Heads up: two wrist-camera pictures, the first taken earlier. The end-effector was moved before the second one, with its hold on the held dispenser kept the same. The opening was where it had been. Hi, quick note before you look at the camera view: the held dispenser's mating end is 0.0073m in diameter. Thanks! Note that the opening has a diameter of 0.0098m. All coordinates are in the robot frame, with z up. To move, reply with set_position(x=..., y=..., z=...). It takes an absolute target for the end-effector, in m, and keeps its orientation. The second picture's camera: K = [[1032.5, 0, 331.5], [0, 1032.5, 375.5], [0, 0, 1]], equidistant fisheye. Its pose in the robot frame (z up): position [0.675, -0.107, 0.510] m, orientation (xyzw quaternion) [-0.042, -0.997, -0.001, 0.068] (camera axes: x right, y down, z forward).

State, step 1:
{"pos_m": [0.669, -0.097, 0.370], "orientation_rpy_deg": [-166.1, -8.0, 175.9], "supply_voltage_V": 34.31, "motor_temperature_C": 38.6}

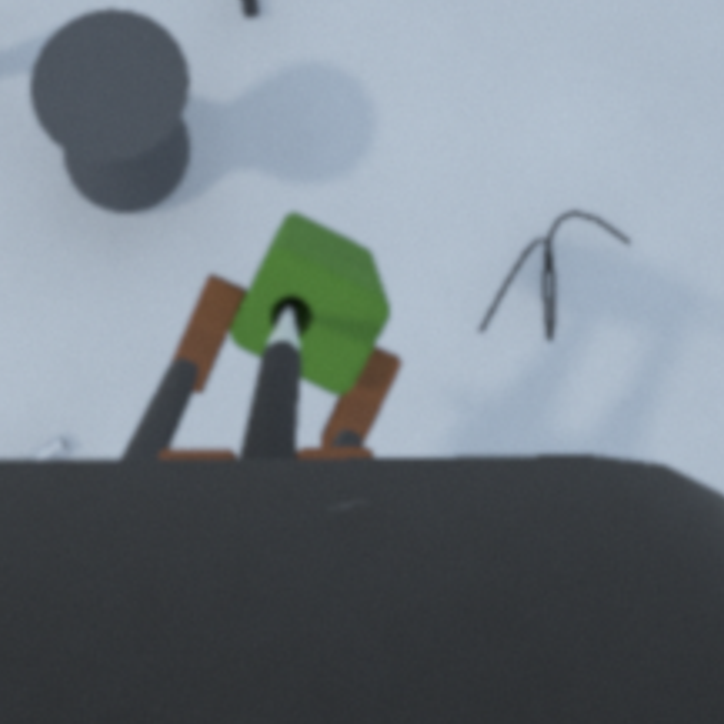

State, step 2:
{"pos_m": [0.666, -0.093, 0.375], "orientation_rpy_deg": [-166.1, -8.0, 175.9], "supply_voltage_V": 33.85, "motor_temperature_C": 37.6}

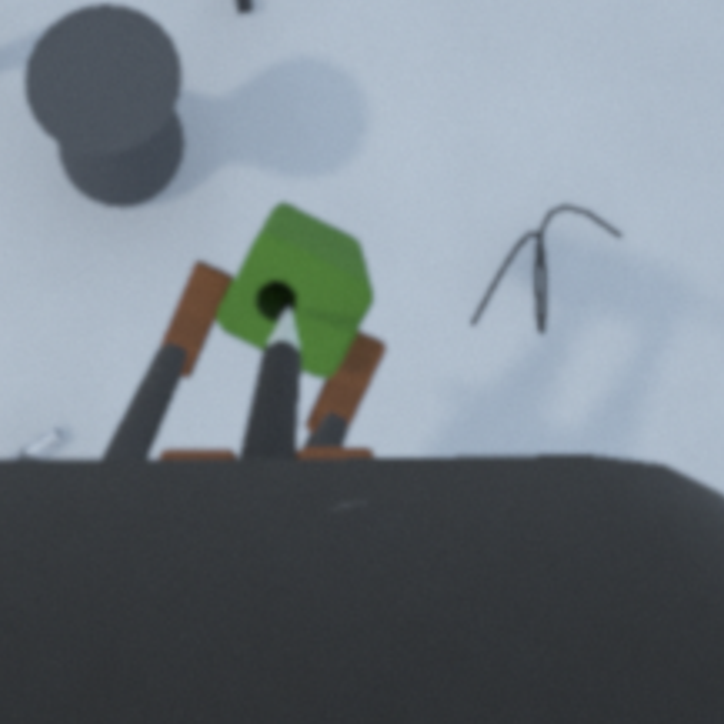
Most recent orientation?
[-166.1, -8.0, 175.9]
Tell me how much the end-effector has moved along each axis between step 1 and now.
[-0.003, 0.004, 0.005]
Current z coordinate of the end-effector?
0.375 m
